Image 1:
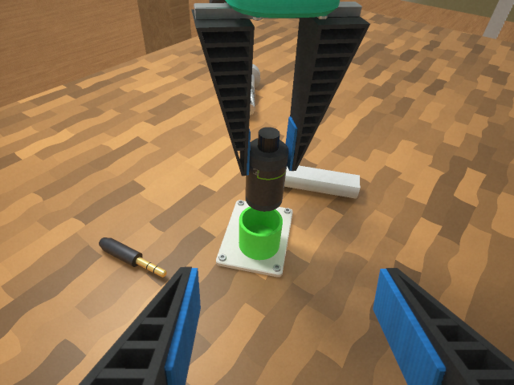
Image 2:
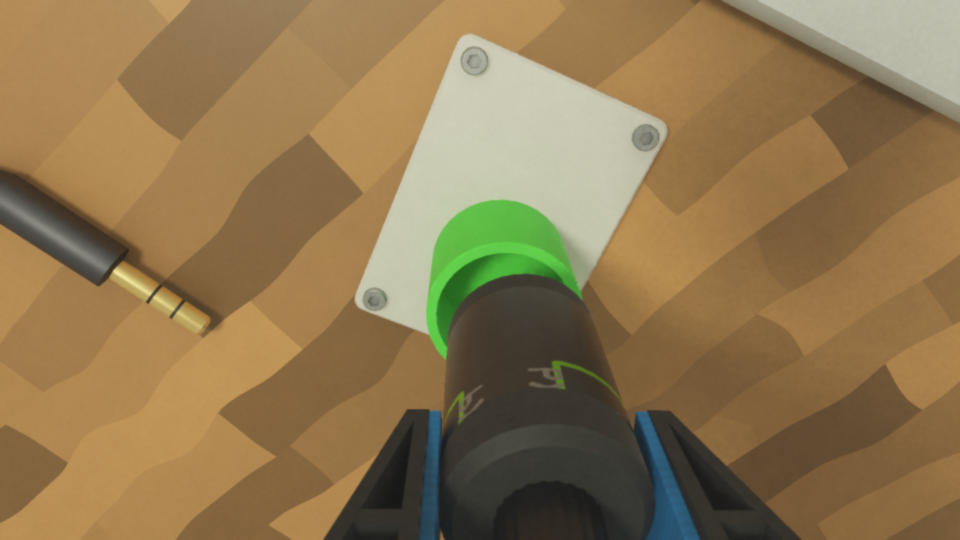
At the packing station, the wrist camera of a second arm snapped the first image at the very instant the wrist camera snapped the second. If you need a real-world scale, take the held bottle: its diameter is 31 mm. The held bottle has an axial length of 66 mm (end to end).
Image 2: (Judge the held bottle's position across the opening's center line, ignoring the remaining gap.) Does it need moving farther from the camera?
Yes.
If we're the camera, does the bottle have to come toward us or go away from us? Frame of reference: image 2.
away from us
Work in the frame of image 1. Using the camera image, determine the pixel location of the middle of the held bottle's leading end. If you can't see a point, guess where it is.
x=263, y=200
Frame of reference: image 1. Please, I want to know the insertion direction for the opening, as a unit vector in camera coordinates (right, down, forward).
[-0.04, 0.73, 0.68]
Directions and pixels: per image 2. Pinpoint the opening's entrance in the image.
x=504, y=316
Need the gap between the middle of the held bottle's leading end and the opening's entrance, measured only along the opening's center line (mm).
18 mm
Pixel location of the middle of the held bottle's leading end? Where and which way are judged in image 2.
x=520, y=336
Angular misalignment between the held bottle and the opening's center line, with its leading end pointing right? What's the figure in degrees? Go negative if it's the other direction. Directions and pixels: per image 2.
0
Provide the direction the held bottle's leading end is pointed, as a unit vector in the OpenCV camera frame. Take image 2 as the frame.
[0.00, -0.40, 0.92]
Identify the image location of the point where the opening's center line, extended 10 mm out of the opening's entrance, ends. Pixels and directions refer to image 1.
x=261, y=211
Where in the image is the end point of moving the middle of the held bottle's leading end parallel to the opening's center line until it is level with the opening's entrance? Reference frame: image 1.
x=262, y=215
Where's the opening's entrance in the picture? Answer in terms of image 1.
x=261, y=219
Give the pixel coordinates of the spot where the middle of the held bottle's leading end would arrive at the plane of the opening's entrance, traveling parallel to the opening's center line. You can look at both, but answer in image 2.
x=515, y=298
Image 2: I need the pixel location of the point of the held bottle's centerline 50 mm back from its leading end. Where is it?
x=545, y=504
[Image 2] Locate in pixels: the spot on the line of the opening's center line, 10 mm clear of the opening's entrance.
x=506, y=336
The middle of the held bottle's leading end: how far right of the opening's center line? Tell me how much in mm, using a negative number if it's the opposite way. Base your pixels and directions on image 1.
+1
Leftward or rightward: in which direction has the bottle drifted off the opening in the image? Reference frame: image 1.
Rightward
